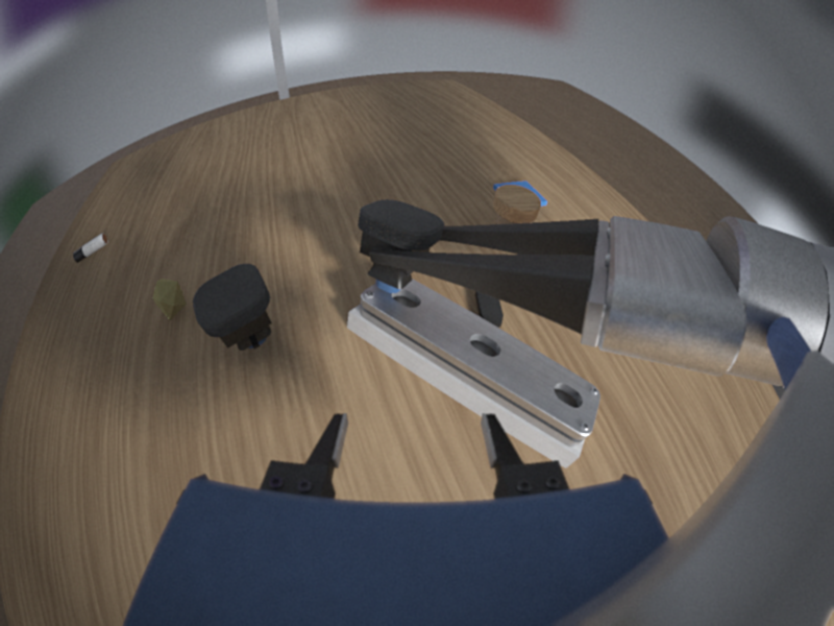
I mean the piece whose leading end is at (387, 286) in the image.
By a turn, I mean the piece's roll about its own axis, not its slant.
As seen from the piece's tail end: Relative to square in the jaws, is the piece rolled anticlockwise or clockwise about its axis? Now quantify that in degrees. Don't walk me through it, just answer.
Anticlockwise, 4 degrees

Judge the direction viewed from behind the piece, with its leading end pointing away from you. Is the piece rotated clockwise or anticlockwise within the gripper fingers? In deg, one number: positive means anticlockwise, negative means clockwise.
4

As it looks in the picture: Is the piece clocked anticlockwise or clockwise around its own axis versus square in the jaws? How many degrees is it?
Anticlockwise, 4 degrees
